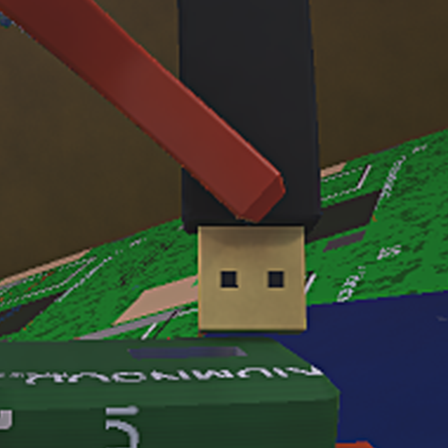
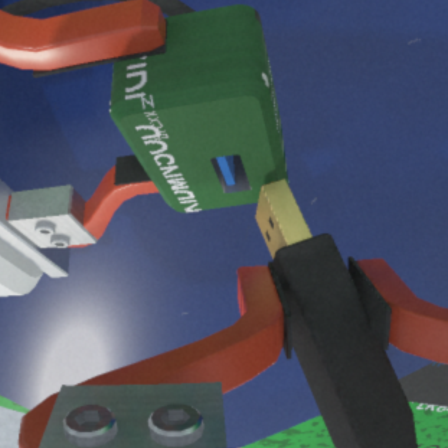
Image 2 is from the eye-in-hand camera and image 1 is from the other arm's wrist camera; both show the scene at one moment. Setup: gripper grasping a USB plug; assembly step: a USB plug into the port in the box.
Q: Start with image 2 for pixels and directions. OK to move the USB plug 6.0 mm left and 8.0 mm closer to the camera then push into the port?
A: No. Swing the USB plug's rear end 17° left, pivoting on its leading end. Roll it 13° counterclockwise, as seen from its rear end. Then make that move, and guide it straight in.
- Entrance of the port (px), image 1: (187, 352)
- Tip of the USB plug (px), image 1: (251, 332)
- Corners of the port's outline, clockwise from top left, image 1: (126, 348), (236, 346), (249, 356), (134, 359)
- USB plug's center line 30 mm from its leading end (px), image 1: (245, 79)
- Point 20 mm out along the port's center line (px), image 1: (190, 161)
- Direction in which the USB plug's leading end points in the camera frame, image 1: [-0.02, 1.00, -0.09]
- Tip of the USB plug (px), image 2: (269, 198)
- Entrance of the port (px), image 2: (231, 175)
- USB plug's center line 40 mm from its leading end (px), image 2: (363, 412)
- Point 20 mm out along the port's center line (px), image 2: (239, 291)
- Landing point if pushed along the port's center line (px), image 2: (269, 194)
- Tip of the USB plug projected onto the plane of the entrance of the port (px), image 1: (251, 340)
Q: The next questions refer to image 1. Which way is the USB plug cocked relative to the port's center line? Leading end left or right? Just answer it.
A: Right
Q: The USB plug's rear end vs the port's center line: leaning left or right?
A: Left
